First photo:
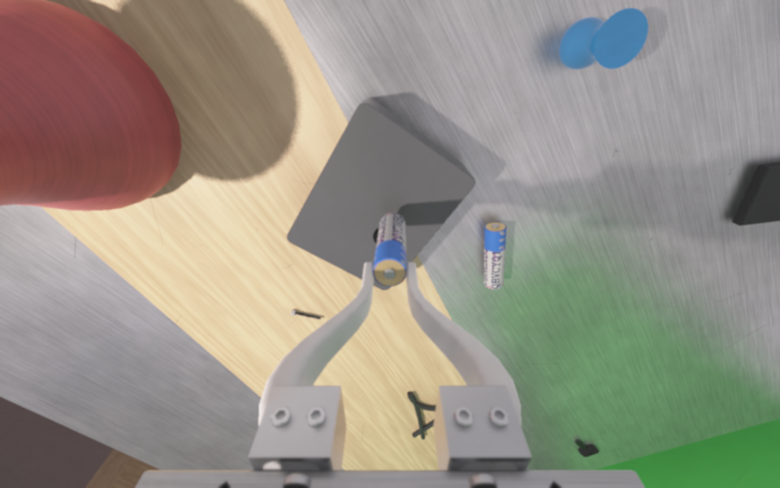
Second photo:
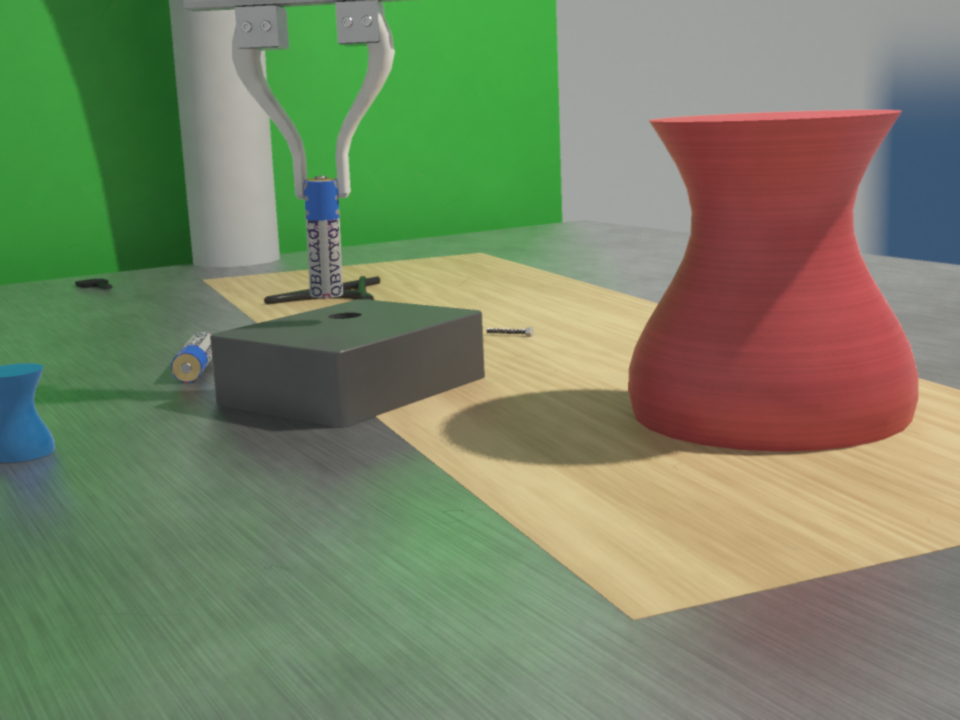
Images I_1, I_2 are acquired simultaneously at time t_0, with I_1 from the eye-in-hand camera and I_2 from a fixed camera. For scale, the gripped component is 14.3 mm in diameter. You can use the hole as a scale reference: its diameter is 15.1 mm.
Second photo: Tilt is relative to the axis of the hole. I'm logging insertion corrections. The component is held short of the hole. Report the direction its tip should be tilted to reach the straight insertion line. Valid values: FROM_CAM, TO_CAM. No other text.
TO_CAM
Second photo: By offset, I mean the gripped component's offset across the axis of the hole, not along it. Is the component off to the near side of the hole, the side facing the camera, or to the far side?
near
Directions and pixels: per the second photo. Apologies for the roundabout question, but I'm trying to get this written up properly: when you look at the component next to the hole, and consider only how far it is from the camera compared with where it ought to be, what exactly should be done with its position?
Move it farther from the camera
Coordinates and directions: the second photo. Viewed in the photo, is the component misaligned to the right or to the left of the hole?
Left
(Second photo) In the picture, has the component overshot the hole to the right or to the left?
It has overshot to the left.
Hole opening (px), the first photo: (385, 236)
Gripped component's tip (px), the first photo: (392, 224)
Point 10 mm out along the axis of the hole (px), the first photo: (384, 245)
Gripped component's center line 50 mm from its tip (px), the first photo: (389, 273)
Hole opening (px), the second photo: (344, 315)
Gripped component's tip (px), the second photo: (326, 295)
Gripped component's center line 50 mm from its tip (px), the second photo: (320, 179)
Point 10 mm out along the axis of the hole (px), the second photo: (343, 293)
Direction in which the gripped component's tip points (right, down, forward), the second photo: [0.01, 0.96, 0.26]
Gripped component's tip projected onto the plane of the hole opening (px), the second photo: (328, 322)
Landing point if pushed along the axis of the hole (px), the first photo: (392, 215)
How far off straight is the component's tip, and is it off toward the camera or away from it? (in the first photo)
2°, away from the camera
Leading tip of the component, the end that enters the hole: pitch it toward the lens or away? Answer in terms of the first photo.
Toward the lens
